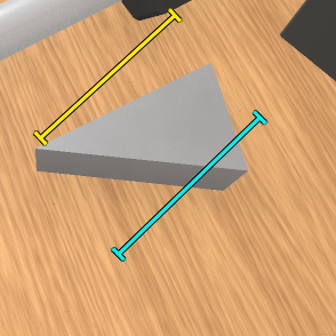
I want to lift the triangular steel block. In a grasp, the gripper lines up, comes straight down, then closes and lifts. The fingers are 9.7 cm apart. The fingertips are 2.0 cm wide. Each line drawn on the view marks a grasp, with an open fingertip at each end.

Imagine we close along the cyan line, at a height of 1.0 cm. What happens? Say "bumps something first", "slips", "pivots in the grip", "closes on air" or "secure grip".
slips
